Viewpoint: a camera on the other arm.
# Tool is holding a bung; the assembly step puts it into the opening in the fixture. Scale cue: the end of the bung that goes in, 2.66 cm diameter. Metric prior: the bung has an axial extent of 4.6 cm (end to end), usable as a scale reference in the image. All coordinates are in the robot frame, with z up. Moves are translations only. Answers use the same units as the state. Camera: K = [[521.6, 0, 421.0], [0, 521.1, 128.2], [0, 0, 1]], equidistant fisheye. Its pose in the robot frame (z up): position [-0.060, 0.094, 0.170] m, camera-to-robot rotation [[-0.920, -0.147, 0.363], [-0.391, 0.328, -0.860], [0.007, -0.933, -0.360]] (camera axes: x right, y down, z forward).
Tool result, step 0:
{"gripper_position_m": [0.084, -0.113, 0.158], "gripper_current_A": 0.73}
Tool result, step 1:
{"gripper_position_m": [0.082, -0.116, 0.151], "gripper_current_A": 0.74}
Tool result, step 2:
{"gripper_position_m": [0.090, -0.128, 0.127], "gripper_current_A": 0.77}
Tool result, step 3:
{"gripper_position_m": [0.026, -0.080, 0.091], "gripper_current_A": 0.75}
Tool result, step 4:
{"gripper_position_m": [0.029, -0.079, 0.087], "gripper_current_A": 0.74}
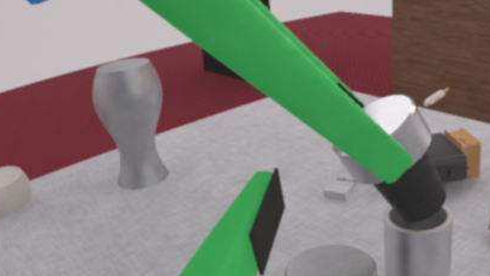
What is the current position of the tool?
[0.029, -0.079, 0.087]
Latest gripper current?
0.74 A
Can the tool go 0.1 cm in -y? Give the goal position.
[0.029, -0.080, 0.087]
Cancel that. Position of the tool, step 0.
[0.084, -0.113, 0.158]
